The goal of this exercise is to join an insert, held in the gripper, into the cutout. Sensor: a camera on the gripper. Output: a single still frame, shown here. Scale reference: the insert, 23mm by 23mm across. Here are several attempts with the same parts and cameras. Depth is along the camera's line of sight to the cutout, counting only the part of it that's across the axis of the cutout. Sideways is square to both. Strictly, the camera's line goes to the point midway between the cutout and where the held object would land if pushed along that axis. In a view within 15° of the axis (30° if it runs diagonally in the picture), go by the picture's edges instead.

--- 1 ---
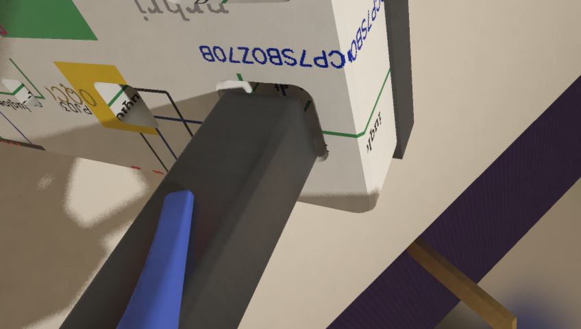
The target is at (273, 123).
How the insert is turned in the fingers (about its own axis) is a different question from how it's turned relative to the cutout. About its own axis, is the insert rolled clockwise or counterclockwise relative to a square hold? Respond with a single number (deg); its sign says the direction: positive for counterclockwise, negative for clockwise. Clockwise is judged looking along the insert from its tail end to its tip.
0.0
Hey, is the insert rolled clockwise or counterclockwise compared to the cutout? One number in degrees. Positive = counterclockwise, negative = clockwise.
0.0
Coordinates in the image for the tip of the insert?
(271, 126)
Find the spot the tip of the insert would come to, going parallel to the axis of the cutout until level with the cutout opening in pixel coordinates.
(273, 123)
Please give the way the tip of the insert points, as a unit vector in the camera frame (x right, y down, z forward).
[0.38, -0.75, 0.54]

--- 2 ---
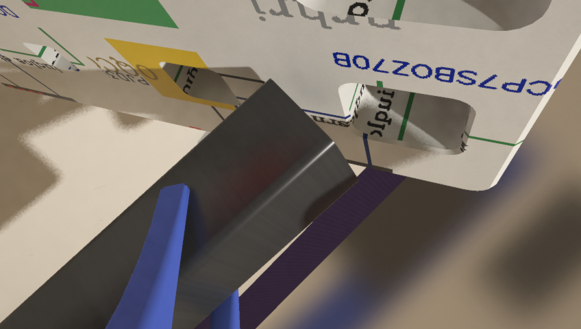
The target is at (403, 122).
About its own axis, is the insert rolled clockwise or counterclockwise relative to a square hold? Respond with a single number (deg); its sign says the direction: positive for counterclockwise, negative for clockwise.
-10.7
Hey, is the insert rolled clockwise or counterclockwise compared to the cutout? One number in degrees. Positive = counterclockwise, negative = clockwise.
+7.3
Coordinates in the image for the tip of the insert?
(315, 130)
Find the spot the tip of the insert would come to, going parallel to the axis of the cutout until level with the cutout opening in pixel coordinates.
(327, 96)
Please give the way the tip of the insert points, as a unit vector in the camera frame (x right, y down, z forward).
[0.74, -0.67, -0.02]

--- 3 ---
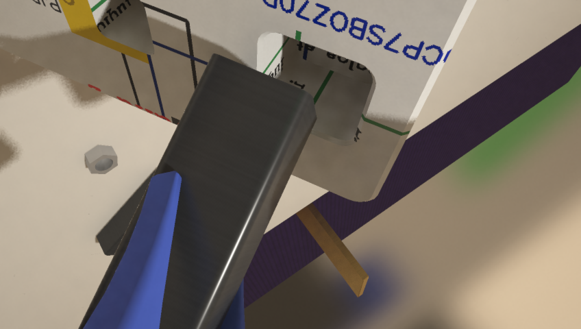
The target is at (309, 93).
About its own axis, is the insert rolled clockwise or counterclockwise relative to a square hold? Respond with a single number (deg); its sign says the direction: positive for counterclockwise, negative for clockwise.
-24.0
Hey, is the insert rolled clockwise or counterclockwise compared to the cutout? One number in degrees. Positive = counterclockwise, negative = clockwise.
-1.2
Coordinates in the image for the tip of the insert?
(268, 89)
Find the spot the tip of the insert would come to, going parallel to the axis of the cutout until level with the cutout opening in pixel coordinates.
(280, 72)
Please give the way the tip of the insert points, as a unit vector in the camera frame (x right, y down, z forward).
[0.42, -0.90, 0.08]

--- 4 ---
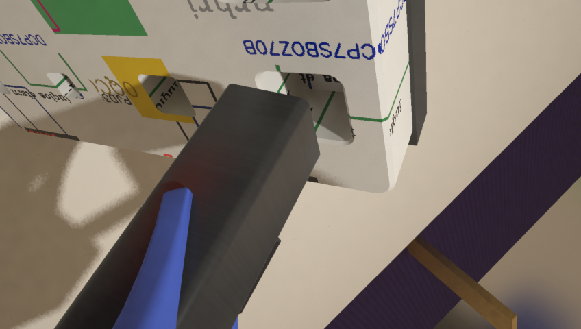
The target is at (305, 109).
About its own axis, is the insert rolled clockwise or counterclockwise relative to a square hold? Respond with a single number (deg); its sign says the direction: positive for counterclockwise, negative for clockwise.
-4.8
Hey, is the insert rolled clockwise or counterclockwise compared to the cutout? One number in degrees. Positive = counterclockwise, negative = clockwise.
-4.8
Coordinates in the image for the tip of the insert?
(275, 122)
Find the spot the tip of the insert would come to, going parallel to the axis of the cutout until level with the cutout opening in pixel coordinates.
(298, 81)
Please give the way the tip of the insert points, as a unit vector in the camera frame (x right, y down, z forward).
[0.42, -0.77, 0.48]

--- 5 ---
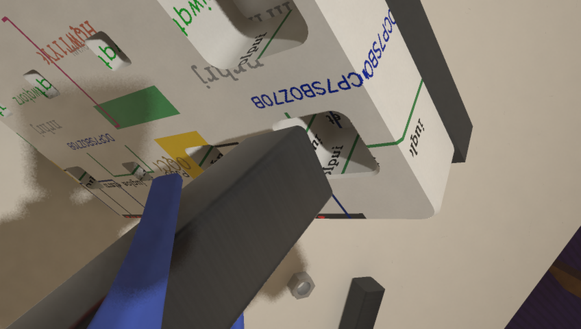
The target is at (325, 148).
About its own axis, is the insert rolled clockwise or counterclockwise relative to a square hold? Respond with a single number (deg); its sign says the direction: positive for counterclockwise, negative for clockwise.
+21.6
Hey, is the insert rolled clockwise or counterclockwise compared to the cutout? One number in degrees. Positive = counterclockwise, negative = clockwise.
+1.7
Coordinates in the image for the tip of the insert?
(286, 167)
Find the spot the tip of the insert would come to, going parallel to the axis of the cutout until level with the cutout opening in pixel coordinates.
(303, 133)
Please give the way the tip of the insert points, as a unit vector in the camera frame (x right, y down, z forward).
[0.48, -0.48, 0.73]

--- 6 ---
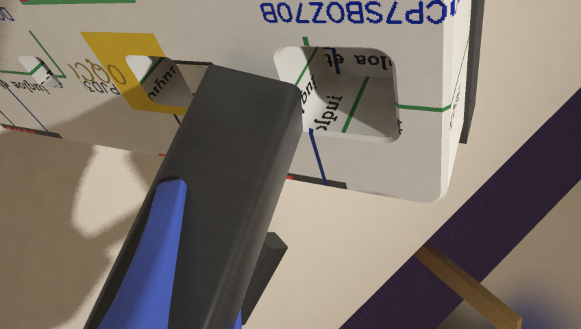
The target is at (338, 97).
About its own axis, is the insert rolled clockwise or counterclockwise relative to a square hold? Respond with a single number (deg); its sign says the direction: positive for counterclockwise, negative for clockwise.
-16.5
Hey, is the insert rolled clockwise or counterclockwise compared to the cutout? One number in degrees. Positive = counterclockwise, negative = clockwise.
-16.5
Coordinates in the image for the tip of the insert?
(258, 101)
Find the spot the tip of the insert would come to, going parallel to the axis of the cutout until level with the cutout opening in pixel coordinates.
(263, 92)
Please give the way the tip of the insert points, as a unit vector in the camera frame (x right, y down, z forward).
[0.31, -0.88, 0.37]

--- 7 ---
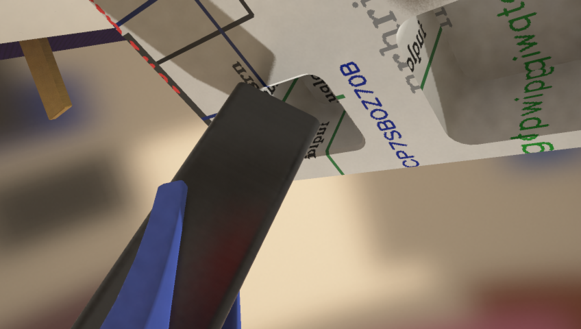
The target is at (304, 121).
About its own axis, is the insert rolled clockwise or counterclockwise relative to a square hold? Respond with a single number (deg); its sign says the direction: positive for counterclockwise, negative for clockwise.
-29.7
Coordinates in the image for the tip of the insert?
(270, 126)
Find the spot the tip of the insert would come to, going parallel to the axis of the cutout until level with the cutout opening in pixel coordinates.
(282, 106)
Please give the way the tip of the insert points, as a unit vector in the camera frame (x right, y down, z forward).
[0.38, -0.75, 0.54]

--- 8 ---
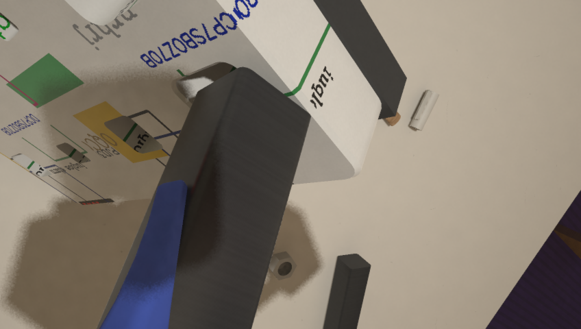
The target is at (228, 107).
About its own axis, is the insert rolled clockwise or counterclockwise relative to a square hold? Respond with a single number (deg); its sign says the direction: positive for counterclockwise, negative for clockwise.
+29.5
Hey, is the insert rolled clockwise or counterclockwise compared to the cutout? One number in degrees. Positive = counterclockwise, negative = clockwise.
+7.4
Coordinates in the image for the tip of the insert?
(253, 105)
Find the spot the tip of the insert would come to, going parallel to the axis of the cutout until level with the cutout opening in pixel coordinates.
(258, 95)
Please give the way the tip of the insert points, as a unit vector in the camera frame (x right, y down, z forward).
[0.25, -0.87, 0.42]
